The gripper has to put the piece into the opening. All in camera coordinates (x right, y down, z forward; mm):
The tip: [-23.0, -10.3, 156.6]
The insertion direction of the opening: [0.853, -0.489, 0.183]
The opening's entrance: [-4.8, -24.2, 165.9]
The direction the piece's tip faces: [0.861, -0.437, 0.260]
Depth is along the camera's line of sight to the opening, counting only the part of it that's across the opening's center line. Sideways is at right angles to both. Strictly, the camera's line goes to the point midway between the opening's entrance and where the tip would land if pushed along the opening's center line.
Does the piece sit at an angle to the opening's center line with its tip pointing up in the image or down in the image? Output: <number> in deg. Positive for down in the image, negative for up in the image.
+3

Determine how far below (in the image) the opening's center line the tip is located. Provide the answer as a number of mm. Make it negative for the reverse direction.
+2.3

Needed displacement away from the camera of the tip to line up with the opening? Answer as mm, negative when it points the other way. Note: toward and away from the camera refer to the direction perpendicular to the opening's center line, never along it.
+5.4

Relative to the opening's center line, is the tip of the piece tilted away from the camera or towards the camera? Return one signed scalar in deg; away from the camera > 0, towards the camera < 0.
+4
